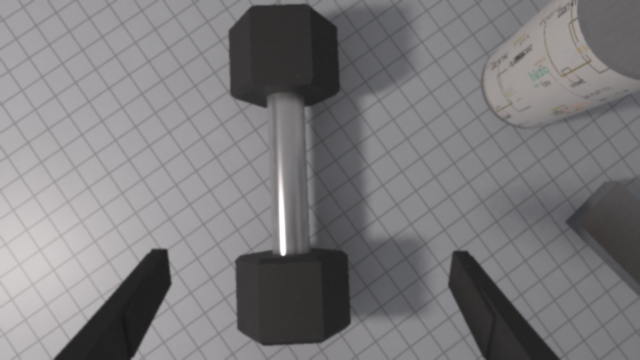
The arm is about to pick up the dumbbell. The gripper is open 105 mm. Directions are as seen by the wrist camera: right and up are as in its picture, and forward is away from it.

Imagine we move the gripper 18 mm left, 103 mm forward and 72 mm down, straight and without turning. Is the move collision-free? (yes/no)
yes

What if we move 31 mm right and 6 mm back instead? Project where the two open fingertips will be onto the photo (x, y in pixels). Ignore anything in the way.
[249, 269] and [537, 271]

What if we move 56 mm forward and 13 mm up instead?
[208, 219] and [416, 220]
